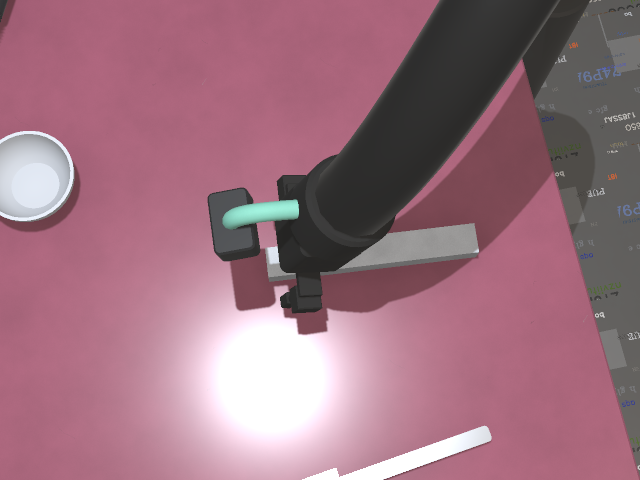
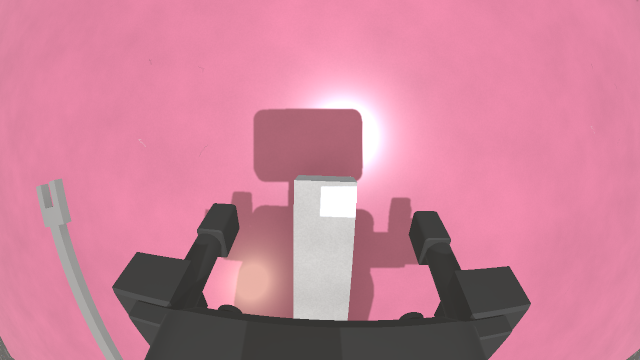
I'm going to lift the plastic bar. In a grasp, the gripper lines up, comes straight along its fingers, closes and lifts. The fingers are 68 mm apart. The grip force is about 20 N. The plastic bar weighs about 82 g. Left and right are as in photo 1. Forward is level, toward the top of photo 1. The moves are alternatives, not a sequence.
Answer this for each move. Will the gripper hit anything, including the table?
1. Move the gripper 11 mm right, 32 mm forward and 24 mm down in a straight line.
Yes.
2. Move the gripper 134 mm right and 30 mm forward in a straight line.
No.
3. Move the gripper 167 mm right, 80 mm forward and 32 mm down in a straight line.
Yes.
